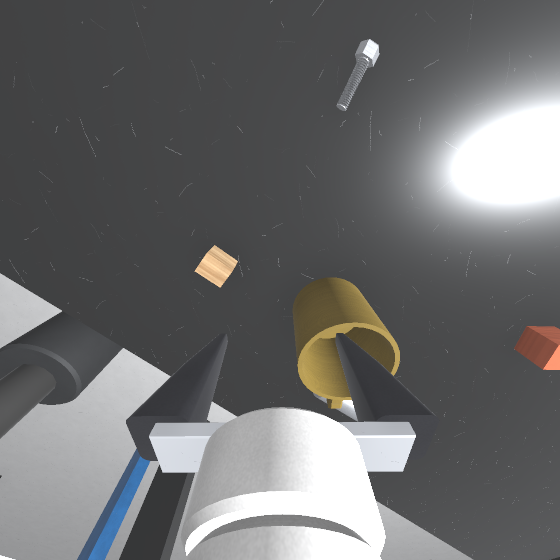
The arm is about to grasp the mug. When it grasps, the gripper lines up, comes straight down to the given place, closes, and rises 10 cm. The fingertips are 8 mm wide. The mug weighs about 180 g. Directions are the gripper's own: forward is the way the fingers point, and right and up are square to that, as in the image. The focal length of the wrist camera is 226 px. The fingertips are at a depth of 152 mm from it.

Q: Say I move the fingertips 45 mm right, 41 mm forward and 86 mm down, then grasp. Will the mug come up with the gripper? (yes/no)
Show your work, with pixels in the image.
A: Open fingertips: (290, 381) and (363, 380)
Their height above the table: 37 mm
Way in: clear.
The fingers overlap it by 27 mm from their tips.
Width at the pads: 11 mm
Once gripped, the pads press on it head-on.
Weight: about 180 g
Center of mass: (334, 334), 52 mm horizontally from the middle of where it's gripped
The pads can hold that.
Answer: yes
